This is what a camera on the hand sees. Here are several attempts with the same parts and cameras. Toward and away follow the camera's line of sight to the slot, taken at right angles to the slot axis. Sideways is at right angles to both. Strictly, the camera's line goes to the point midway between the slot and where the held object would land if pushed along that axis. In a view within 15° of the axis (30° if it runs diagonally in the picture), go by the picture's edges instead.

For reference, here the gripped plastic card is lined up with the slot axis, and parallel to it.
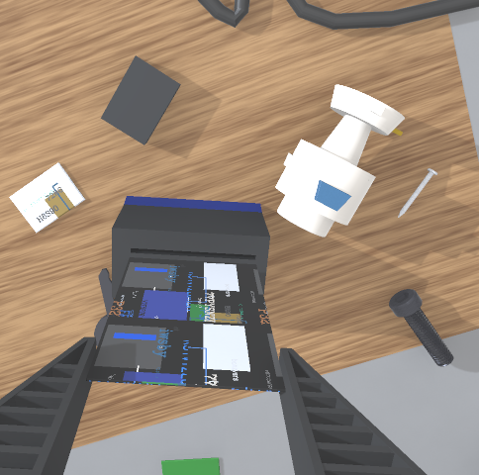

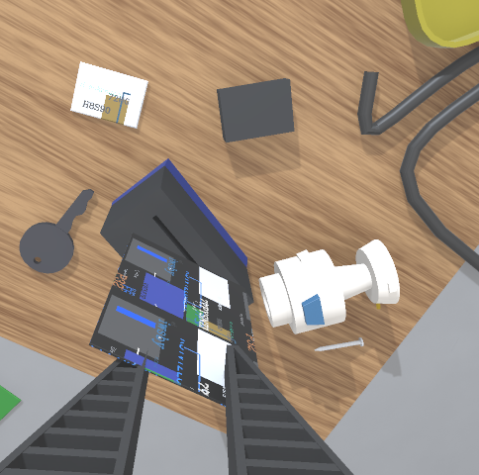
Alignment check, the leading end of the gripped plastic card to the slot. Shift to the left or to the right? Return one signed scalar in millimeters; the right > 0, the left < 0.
1.7

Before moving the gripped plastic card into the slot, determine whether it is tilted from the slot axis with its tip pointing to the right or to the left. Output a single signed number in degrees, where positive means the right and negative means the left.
1

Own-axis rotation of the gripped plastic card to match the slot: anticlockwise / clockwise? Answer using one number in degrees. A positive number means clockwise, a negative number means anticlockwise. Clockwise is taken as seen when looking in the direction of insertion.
25
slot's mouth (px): (193, 262)
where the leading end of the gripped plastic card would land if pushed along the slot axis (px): (189, 252)

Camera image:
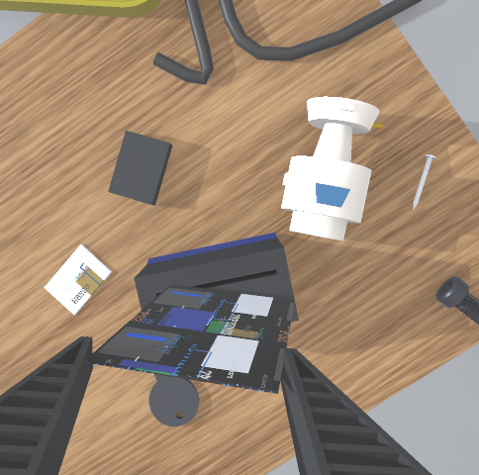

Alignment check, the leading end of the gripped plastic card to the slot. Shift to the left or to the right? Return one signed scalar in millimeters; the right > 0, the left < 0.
-6.9

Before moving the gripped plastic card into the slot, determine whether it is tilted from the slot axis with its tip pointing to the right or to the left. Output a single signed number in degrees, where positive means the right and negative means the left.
10

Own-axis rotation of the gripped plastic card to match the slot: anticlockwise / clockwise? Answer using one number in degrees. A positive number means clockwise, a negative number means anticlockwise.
-16
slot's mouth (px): (215, 284)
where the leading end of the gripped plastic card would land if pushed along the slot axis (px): (231, 286)

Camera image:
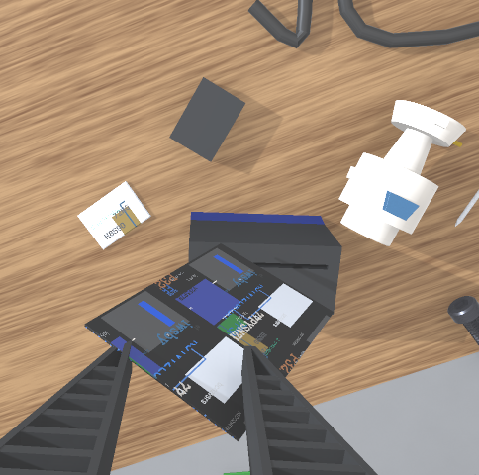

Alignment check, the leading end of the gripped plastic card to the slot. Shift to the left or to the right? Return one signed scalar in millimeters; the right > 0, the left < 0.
-1.4

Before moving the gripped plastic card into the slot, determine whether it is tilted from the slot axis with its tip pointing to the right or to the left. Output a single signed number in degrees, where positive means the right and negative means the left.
27

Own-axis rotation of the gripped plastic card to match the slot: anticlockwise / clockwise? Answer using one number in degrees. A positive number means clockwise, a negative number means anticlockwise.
-20
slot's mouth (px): (267, 265)
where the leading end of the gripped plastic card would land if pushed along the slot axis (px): (267, 256)

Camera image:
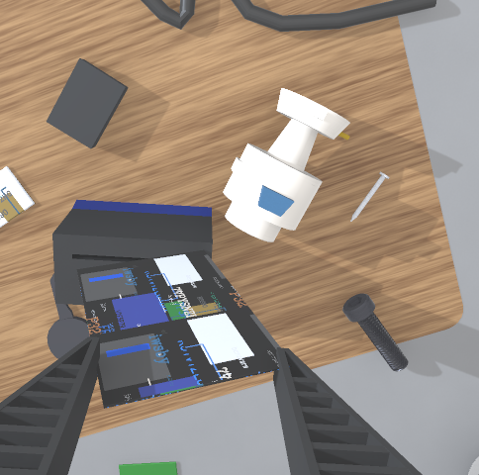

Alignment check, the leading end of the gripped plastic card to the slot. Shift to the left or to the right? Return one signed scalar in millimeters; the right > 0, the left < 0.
-2.7

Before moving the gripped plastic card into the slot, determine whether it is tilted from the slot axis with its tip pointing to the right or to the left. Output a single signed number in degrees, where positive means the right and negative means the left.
-17

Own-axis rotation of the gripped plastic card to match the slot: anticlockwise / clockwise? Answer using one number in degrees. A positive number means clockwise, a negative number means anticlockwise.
5
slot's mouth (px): (135, 260)
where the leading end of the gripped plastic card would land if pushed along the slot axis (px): (144, 252)

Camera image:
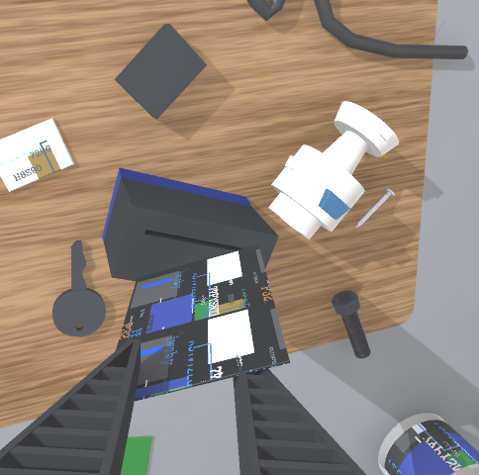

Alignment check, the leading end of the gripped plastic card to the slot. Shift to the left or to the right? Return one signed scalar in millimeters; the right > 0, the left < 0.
7.1

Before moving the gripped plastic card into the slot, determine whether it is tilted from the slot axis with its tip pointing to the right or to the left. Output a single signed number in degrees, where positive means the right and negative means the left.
11

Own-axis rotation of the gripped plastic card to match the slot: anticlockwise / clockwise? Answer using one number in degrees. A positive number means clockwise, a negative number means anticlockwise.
35
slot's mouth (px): (205, 243)
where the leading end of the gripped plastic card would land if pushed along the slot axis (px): (192, 254)

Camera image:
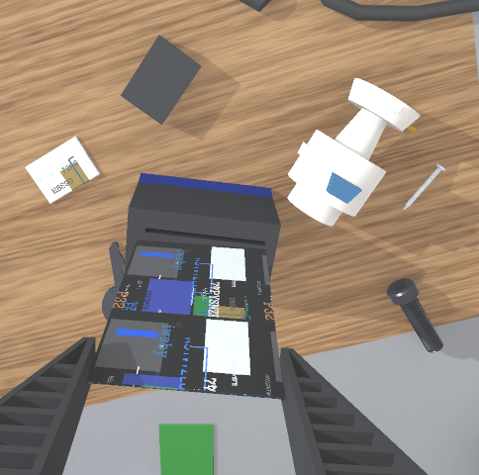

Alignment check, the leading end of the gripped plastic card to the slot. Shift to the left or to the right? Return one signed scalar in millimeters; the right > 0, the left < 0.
1.9

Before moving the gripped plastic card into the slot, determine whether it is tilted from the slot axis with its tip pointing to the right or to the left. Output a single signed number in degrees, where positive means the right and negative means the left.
2

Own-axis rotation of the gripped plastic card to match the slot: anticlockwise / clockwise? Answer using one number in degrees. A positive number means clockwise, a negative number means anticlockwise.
3
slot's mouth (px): (205, 236)
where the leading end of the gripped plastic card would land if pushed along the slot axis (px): (201, 227)

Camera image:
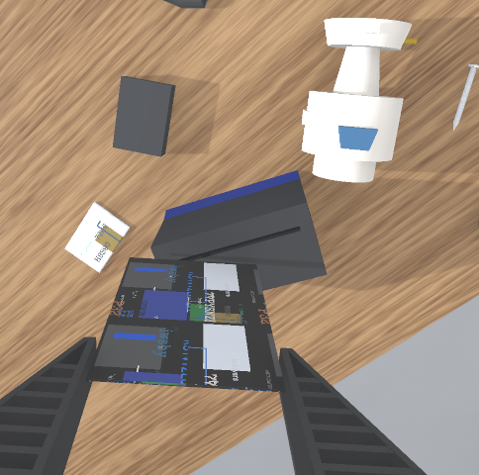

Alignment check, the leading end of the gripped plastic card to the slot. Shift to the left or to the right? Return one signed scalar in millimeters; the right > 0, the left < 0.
16.9

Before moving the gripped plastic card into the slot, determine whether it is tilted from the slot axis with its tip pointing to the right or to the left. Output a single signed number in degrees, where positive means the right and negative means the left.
-5

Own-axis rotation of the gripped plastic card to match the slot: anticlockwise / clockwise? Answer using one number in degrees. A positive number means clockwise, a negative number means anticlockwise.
-22
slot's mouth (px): (236, 246)
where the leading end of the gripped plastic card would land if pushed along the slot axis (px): (194, 257)
